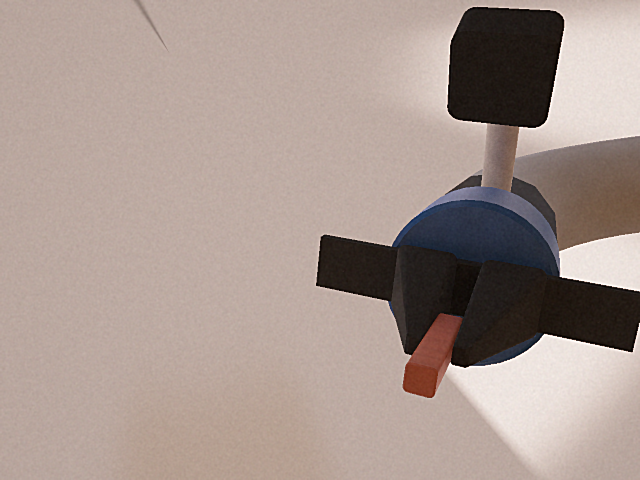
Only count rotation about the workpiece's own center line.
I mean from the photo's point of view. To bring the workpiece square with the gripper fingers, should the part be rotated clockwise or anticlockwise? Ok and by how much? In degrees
0°
